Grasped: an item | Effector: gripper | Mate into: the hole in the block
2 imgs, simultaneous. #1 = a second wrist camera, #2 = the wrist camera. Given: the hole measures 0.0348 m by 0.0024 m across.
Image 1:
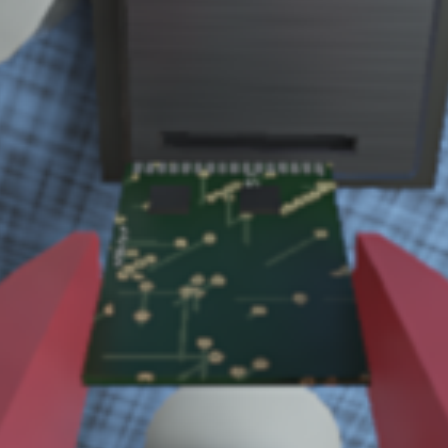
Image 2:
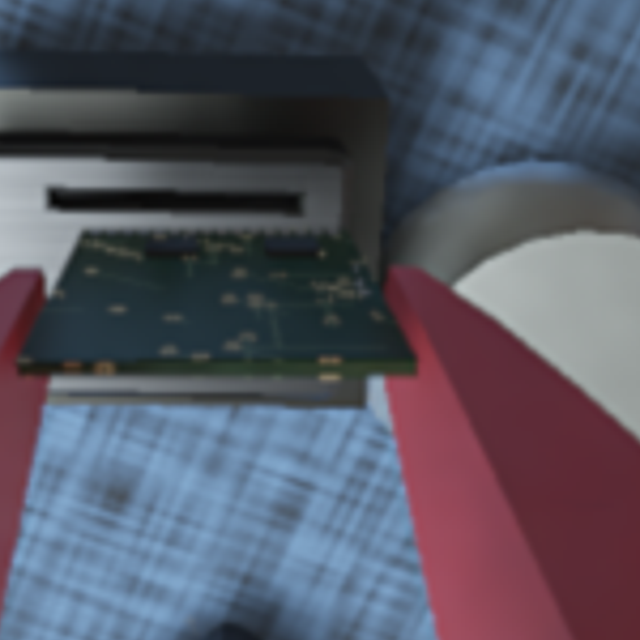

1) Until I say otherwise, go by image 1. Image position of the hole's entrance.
(258, 143)

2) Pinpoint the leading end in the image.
(228, 166)

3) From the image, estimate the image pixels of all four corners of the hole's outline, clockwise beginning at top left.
(161, 134), (354, 138), (353, 151), (162, 147)

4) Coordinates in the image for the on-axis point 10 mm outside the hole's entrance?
(259, 163)

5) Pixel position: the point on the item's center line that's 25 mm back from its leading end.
(227, 245)

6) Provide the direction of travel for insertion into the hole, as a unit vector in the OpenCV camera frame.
[0.00, -0.48, 0.88]

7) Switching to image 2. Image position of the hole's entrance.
(175, 201)

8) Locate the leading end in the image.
(214, 234)

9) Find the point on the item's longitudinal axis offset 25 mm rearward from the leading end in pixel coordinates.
(215, 281)

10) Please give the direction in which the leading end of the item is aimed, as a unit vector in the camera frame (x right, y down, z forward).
[-0.01, -0.29, 0.96]

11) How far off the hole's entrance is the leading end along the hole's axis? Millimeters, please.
13.3 mm

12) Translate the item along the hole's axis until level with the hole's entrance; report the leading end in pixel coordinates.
(214, 206)

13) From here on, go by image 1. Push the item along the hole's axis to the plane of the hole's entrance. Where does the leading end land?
(228, 139)

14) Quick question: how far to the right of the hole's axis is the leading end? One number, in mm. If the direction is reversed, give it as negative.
-5.3

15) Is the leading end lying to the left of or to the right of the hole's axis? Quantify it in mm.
Left, 5.3 mm

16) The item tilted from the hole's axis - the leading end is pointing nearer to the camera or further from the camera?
Nearer

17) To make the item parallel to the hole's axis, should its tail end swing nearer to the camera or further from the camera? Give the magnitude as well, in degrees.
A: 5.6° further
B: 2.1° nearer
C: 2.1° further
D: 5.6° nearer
D

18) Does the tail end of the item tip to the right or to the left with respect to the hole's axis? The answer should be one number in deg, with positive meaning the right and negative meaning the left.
-0.5

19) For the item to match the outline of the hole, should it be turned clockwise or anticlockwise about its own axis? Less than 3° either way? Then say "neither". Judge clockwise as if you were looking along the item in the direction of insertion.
neither
